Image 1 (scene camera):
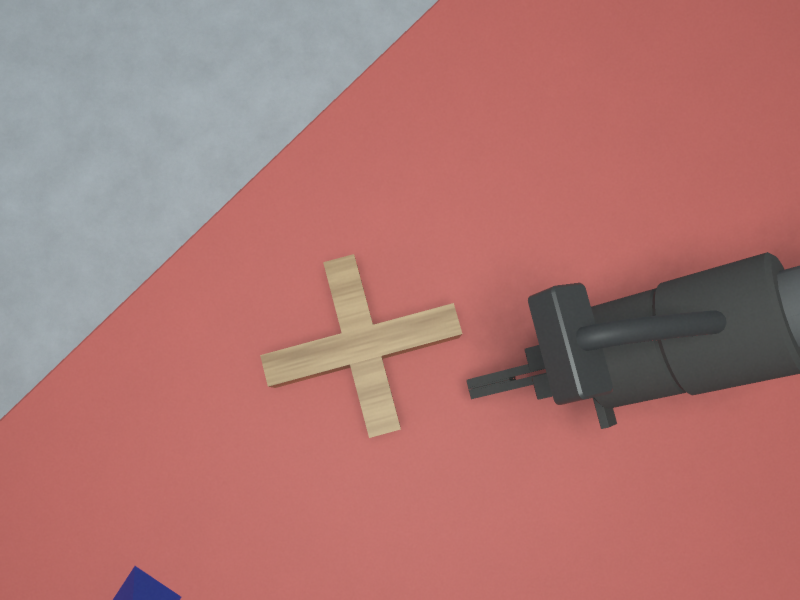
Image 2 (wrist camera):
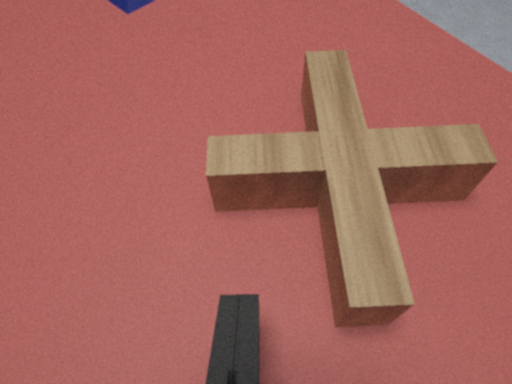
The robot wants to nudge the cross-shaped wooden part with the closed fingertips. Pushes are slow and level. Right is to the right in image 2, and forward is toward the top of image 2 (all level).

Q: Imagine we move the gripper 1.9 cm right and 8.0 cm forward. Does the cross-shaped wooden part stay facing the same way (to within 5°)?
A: No.

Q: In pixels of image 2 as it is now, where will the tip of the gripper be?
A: (281, 145)

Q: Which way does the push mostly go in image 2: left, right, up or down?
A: up

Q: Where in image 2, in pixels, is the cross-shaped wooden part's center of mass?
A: (341, 169)

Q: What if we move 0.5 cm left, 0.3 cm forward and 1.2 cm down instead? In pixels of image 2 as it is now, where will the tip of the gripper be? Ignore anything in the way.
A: (231, 304)

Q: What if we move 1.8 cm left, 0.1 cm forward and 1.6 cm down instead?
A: (200, 312)

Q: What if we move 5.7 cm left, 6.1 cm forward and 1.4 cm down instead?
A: (135, 192)

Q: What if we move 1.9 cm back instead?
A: (238, 358)

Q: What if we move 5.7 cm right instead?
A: (387, 303)
